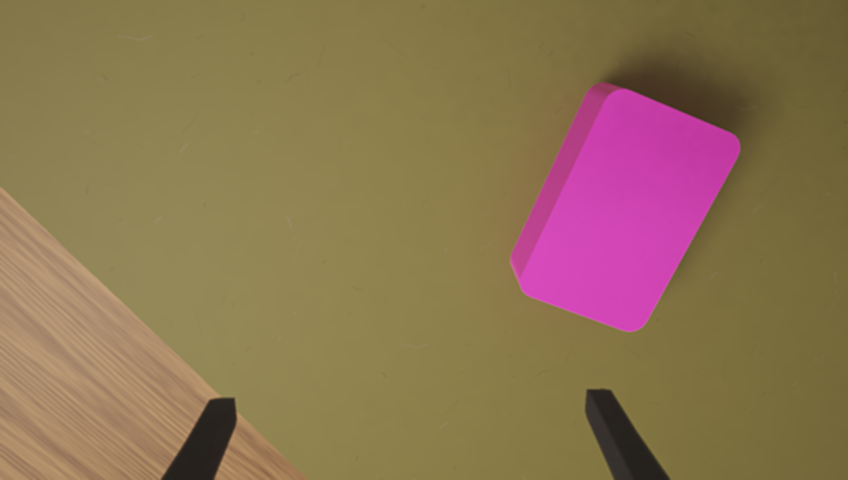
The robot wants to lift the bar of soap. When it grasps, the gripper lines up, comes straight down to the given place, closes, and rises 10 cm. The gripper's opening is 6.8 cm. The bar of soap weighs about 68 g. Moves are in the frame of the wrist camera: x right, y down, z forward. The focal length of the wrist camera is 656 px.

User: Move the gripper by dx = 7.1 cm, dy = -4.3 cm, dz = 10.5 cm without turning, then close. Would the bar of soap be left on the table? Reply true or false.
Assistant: false

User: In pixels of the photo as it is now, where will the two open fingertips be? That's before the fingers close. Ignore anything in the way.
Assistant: (521, 211) and (711, 208)

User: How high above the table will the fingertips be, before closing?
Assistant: 1.3 cm
